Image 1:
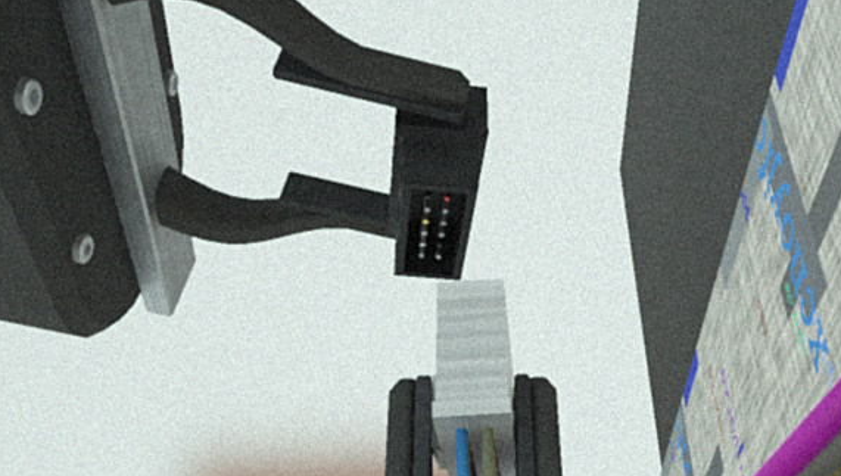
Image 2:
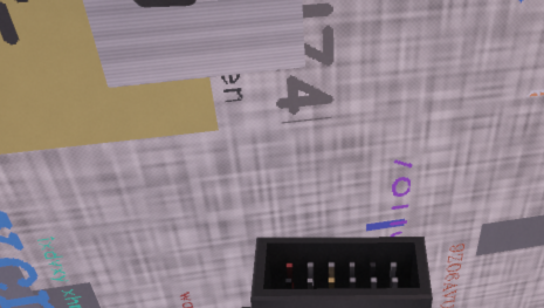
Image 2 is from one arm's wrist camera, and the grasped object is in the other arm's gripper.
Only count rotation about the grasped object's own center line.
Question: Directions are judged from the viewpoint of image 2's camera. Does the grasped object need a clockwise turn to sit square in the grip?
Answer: Yes

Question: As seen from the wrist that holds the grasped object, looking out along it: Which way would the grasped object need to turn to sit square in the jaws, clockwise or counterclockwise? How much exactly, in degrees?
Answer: 5.1° clockwise

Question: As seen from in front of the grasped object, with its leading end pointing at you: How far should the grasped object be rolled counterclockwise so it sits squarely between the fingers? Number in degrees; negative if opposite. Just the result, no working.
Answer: 5.1

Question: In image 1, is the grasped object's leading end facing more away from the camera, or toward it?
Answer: Away
